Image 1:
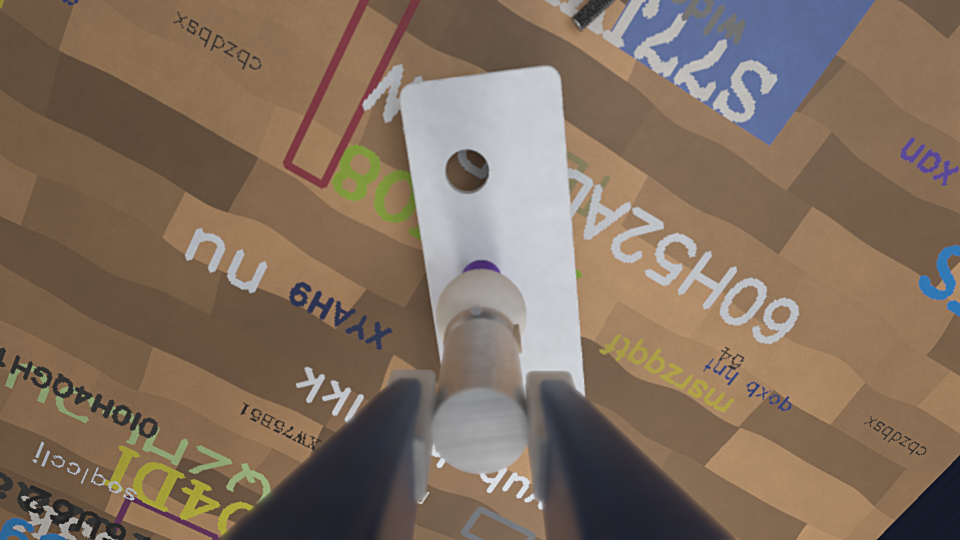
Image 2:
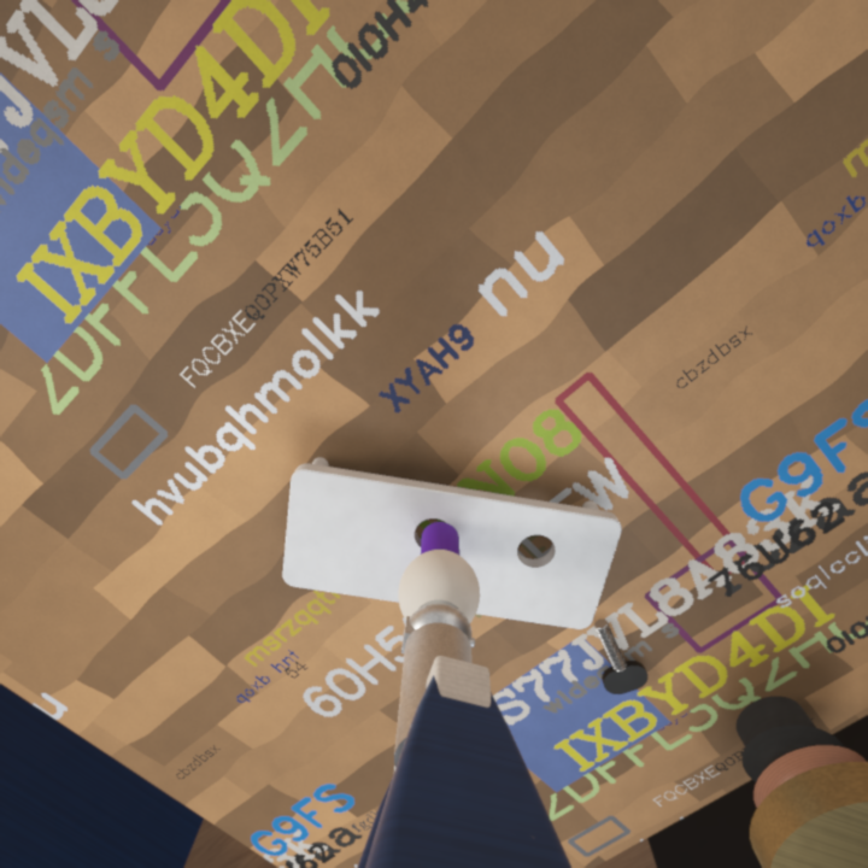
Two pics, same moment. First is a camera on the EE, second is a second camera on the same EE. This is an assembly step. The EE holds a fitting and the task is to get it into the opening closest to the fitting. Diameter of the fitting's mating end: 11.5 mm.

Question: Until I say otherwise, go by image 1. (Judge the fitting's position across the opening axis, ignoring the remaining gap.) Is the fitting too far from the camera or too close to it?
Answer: Too close to the camera, by 2.2 mm.
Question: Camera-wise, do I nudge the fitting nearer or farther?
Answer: farther
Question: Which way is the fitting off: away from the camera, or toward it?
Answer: toward
